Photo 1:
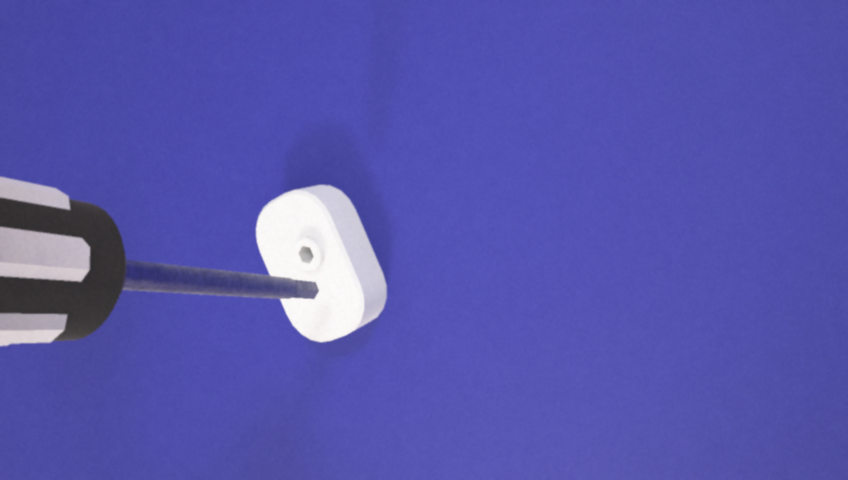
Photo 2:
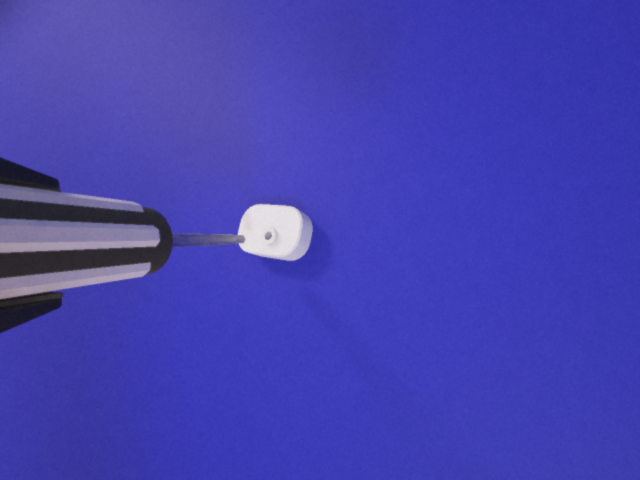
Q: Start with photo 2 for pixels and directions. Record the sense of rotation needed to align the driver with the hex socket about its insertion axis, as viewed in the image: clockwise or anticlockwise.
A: clockwise
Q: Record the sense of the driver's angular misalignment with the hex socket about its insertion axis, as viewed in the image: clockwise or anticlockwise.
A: anticlockwise
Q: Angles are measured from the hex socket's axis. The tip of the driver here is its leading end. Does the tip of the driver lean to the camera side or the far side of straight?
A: It leans to the far side, by 17°.
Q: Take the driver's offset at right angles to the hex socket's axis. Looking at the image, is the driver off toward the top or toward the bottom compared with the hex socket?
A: It's off toward the bottom of the image.
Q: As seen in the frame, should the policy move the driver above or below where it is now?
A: Above
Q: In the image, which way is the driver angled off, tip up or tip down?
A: Tip up
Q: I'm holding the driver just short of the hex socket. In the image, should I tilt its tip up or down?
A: Down
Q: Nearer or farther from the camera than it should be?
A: farther
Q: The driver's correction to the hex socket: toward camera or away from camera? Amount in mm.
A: Toward camera, 8 mm.
